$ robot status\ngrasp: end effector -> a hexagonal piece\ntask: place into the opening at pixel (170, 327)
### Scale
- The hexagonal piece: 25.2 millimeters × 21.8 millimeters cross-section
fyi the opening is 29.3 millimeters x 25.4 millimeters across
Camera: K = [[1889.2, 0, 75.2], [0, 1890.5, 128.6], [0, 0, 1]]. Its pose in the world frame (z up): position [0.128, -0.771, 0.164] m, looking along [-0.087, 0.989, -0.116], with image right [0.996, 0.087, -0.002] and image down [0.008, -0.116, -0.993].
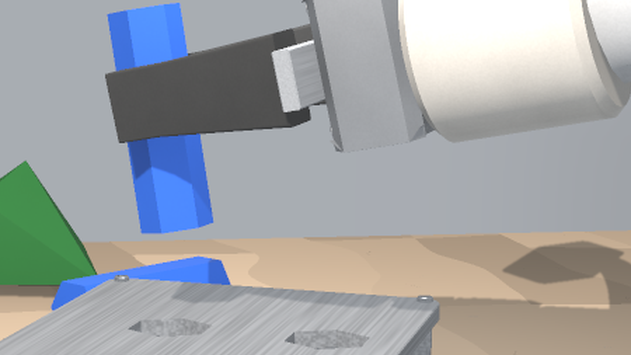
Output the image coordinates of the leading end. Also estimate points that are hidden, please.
(177, 228)
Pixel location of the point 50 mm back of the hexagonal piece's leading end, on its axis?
(155, 84)
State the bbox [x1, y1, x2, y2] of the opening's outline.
[129, 318, 211, 336]
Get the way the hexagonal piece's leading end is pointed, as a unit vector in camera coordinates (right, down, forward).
[0.15, 0.99, 0.03]
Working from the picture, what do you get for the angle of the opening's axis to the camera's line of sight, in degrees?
77°
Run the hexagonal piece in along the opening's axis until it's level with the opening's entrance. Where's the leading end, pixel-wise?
(177, 314)
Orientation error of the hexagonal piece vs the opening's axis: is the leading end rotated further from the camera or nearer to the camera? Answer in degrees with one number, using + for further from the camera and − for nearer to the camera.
-4
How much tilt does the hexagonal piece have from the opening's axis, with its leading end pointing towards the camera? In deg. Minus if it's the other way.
4
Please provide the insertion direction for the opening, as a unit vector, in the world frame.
[0.00, 0.00, -1.00]
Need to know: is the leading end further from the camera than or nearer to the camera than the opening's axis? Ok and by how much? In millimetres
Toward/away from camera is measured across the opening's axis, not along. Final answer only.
further, 20.9 mm
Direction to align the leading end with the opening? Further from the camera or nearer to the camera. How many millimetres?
nearer, 20.9 mm
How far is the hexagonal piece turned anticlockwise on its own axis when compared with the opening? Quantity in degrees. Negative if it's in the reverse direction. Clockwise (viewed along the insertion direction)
-8
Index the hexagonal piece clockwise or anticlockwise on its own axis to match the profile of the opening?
anticlockwise
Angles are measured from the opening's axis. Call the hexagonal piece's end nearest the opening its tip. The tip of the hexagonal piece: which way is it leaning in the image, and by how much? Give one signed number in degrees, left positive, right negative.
-9°
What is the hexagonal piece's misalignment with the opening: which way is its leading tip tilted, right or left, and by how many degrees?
Right, 9 degrees
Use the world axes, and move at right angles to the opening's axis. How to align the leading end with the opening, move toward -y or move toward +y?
-y
